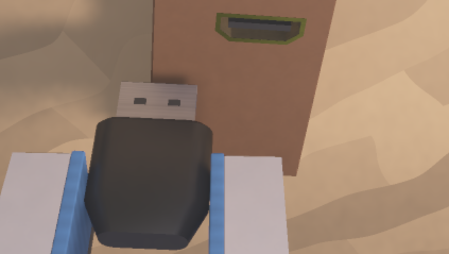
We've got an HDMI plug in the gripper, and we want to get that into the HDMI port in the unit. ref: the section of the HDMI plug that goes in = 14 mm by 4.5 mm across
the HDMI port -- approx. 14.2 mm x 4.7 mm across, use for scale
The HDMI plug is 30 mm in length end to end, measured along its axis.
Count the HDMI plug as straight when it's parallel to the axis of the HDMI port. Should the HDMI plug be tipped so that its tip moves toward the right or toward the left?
Its tip should move toward the left.

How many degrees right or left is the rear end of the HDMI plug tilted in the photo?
1.9° left.

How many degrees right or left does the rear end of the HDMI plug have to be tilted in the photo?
1.9° right.

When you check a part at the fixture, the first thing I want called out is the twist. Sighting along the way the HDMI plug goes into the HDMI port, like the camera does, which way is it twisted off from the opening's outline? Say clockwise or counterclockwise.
counterclockwise

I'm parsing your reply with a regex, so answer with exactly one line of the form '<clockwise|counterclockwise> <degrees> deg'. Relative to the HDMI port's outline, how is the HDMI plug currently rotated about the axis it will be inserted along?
counterclockwise 2.9 deg

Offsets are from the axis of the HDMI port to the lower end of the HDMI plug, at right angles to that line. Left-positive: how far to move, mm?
-18.0 mm

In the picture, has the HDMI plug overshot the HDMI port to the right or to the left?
It has overshot to the left.

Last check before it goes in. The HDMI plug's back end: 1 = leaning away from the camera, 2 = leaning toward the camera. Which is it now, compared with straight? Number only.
1

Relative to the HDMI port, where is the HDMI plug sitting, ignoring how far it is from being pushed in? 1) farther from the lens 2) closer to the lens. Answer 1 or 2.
1

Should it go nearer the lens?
Yes
